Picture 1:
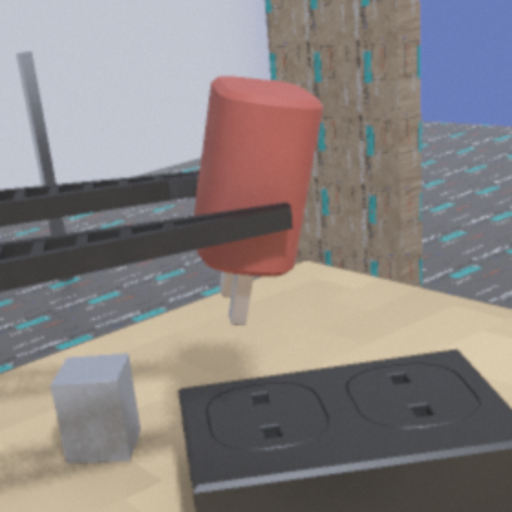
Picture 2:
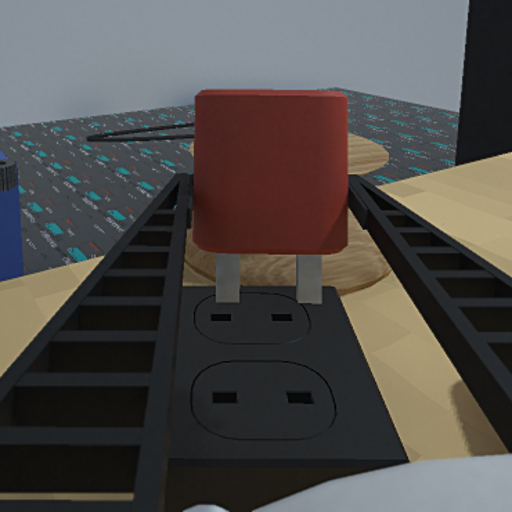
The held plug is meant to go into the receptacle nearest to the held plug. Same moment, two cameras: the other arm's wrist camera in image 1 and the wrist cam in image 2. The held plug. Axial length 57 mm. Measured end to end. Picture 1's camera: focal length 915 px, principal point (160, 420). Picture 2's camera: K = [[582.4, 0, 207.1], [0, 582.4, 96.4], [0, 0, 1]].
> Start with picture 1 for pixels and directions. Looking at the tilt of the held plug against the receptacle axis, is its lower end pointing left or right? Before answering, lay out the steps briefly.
Lower end at (231, 307)
50 mm back along its center line: (260, 117)
If it were straight, that would be at (211, 117)
The difference has a component of 49.1 px right
At about 4.06 px/mm, that's 49.1 / 4.06 = 12.1 mm
Its rear end leans asin(12.1 / 50) = 14° that way, so its lower end points left
So: left

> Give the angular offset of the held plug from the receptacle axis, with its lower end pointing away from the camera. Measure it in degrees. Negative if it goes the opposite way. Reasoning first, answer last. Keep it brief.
If it were straight, the held plug would be seen about 70° from end-on
It's seen about 71° from end-on
Its rear end leans 71 - 70 = 1° farther from the camera, so its lower end points closer to the camera
So: -1

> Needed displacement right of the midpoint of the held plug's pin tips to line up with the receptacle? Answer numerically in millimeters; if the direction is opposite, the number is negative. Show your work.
Lower end at (231, 307), receptacle at (265, 414)
Gap along the axis ≈ 33.8 mm
Pushed straight in, it lands at (243, 417)
Its miss has a component of 22.4 px left
Scale that way ≈ 3.48 px/mm
Offset = 22.4 / 3.48 = 6.4 mm
So: 6.4

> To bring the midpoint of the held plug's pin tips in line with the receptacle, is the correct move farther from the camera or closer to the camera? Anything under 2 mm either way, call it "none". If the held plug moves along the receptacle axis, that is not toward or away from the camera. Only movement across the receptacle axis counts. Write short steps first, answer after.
Picture 1: lower end at (231, 307), receptacle at (265, 414)
Picture 2: lower end at (268, 302), receptacle at (262, 396)
Let g be the gap along the axis, d the offset away from picture 1's camera, and s the offset to the right in picture 1
s ≈ -6.4 mm
In picture 1 it looks 29.8 mm out along the axis: 0.89 g + 0.45 d + 0.01 s = 29.8
In picture 2 it looks 1.0 mm across the axis (right is positive): -1.0 d - 0.01 s = 1.0
Solving: g = 34.0 mm, d = -0.9 mm
So: none
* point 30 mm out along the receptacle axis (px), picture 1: (256, 316)
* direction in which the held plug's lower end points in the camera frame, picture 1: [-0.11, 0.89, 0.44]
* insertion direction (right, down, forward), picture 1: [0.13, 0.89, 0.44]
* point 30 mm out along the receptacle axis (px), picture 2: (264, 302)
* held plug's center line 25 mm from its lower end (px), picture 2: (268, 209)
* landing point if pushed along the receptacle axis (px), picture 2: (265, 412)
